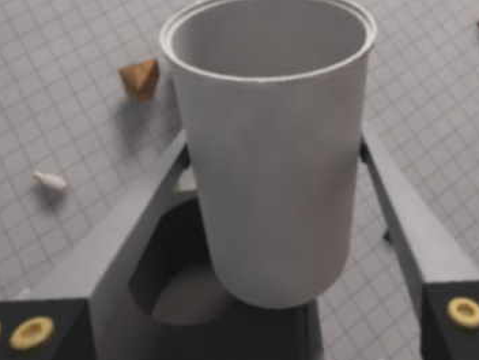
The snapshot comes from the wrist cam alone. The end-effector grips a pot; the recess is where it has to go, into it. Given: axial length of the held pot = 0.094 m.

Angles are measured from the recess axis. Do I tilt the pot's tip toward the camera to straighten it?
Yes.

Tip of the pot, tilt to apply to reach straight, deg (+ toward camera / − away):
3°

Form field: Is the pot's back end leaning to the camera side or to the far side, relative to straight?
The back end leans 3° to the camera side.

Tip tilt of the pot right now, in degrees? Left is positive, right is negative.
+3°

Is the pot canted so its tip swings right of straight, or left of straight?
Left

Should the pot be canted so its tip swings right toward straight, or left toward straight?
Right

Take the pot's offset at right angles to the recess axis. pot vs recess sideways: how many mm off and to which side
29.2 mm, right
